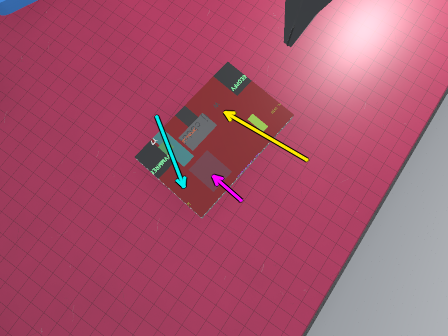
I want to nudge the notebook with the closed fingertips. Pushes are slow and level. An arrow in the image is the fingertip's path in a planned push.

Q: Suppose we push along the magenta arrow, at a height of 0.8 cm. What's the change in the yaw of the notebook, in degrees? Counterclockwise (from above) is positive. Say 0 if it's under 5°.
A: -11
